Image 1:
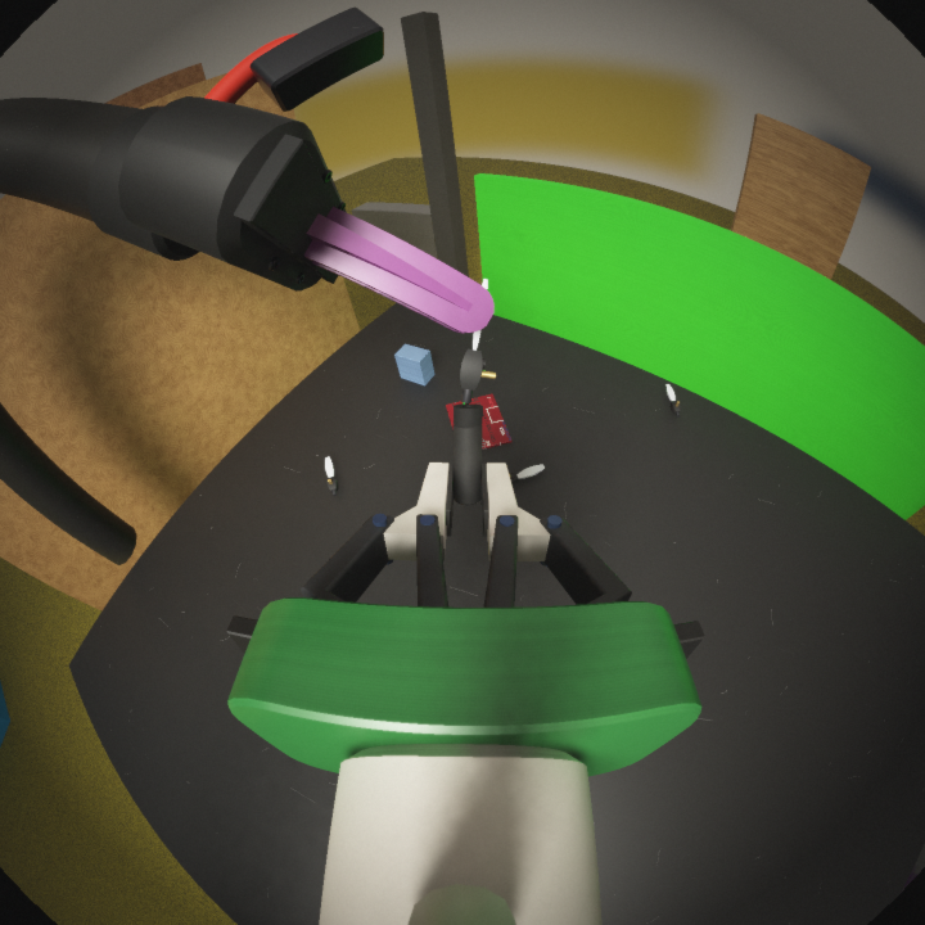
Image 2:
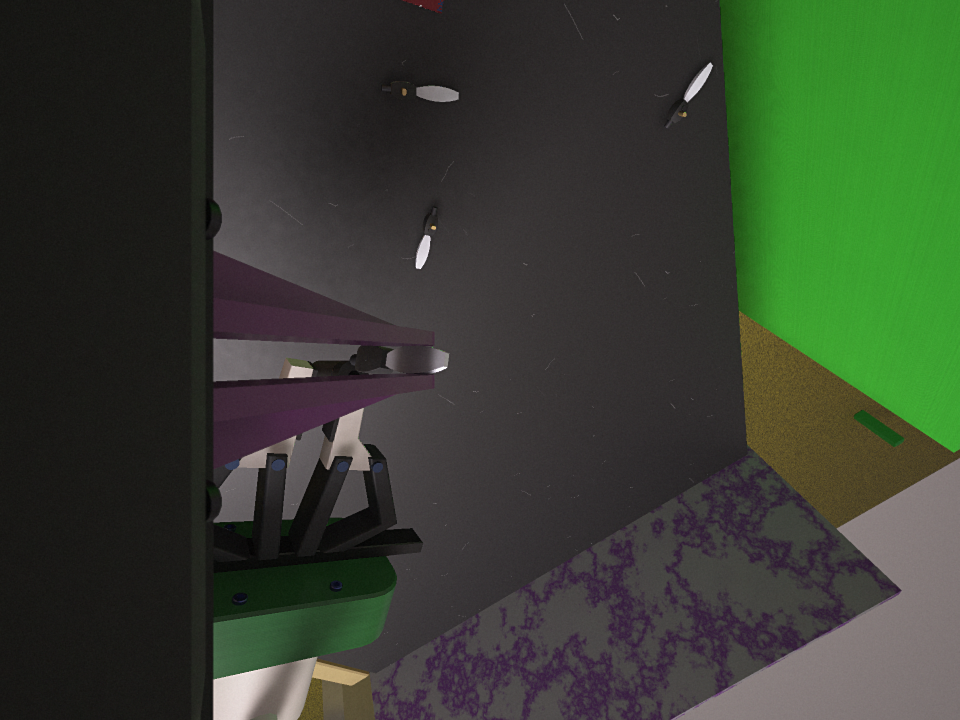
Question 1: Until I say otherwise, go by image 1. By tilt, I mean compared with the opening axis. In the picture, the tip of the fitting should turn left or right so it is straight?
right

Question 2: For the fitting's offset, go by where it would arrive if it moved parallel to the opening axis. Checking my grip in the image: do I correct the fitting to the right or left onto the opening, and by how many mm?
Right, 0.9 mm

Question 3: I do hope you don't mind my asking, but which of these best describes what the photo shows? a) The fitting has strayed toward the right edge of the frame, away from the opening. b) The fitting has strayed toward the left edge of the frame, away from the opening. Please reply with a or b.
b

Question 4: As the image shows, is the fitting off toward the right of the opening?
No

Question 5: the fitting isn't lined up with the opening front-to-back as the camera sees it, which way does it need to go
forward, toward the camera

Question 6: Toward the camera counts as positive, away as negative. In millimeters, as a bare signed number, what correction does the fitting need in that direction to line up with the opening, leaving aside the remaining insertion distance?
5.6
